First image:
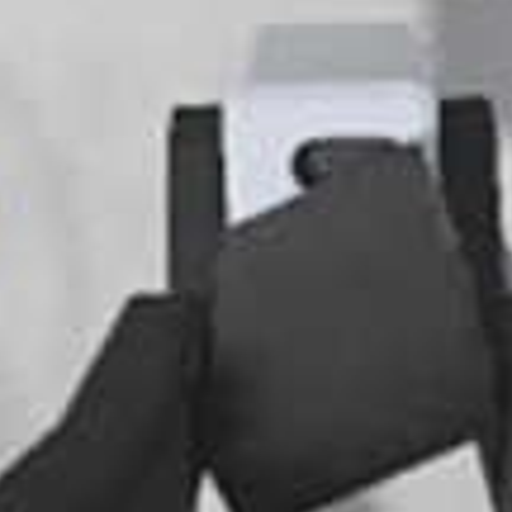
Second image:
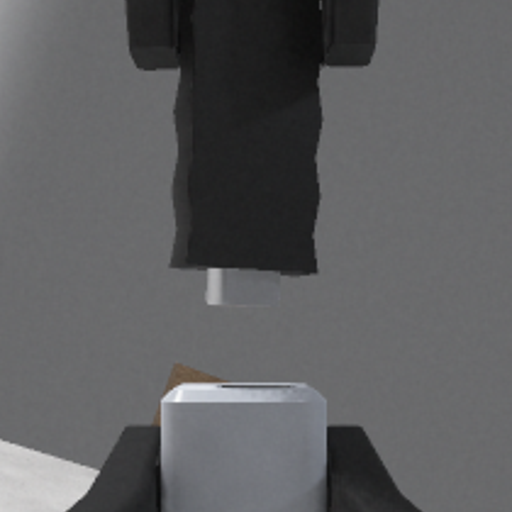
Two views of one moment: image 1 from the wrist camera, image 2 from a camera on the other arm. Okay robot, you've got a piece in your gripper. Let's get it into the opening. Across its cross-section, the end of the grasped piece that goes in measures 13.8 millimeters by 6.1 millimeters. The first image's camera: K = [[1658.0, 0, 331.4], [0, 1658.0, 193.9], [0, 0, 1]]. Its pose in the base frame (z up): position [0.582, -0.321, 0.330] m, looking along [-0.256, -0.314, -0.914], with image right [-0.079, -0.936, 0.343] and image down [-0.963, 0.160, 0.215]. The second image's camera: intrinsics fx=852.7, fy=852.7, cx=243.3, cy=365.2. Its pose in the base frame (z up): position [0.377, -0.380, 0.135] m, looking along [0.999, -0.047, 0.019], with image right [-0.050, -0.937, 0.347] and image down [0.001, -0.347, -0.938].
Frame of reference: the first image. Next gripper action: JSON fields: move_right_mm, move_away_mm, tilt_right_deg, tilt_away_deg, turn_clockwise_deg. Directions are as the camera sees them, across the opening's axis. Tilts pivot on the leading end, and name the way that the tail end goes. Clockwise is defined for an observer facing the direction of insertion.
{"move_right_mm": 2.3, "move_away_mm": -0.8, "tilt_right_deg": -2, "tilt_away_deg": 0, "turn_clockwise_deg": 24}
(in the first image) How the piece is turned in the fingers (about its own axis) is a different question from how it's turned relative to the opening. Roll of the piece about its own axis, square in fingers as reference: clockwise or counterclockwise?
Counterclockwise
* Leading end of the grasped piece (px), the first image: (331, 202)
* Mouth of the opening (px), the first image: (349, 165)
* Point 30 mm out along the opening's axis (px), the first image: (351, 235)
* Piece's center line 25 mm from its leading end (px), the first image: (337, 269)
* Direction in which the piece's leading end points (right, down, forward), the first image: [-0.03, -0.28, 0.96]
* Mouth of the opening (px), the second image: (256, 386)
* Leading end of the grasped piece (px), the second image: (243, 306)
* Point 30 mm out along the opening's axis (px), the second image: (256, 220)
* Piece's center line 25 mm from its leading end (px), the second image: (247, 166)
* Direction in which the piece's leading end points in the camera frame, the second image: [-0.03, 1.00, 0.02]
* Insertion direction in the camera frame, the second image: [0.00, 1.00, 0.02]
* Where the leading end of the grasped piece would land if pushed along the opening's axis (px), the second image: (243, 386)
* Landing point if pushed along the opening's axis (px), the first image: (331, 171)
